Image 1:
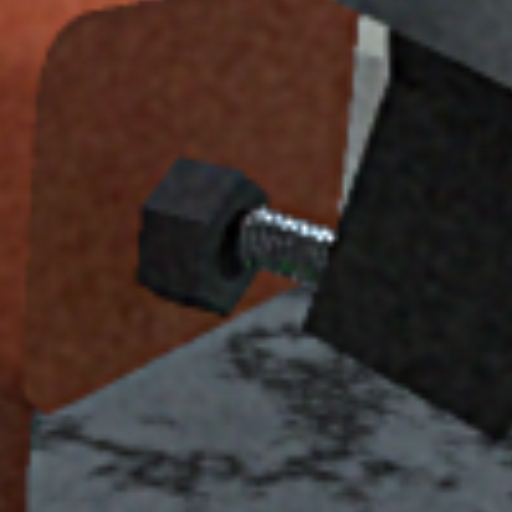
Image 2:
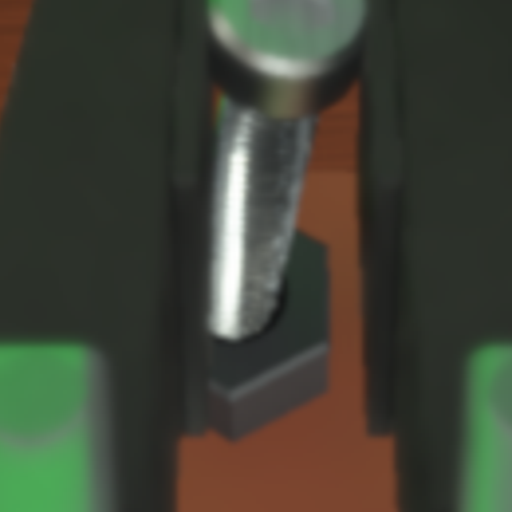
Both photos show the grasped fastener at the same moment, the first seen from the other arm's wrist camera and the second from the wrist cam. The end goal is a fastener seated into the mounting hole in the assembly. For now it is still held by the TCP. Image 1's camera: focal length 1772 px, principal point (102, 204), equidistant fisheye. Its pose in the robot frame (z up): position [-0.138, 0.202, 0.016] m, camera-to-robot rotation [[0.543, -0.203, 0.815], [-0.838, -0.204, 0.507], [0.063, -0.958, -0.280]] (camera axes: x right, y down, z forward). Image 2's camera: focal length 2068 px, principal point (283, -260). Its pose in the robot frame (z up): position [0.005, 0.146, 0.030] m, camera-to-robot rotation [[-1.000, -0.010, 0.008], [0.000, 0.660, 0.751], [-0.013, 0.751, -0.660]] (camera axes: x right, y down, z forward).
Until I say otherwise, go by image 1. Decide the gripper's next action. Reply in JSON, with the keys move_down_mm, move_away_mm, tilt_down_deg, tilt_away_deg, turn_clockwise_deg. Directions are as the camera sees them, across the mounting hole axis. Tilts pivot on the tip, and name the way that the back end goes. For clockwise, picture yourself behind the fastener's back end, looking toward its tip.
{"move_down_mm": 1.3, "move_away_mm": 0.3, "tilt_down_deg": -3, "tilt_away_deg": 6, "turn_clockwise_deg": 0}
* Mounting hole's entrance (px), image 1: (236, 245)
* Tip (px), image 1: (254, 236)
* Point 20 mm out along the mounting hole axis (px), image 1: (423, 291)
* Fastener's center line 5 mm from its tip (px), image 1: (296, 249)
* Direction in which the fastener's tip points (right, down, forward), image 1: [-0.77, -0.25, 0.59]
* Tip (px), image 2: (231, 298)
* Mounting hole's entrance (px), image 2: (234, 292)
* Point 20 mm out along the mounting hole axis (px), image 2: (228, 143)
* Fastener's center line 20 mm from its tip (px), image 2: (262, 143)
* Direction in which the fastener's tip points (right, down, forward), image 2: [-0.11, 0.67, 0.73]
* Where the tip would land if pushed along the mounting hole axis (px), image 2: (231, 310)
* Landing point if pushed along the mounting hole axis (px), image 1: (238, 232)
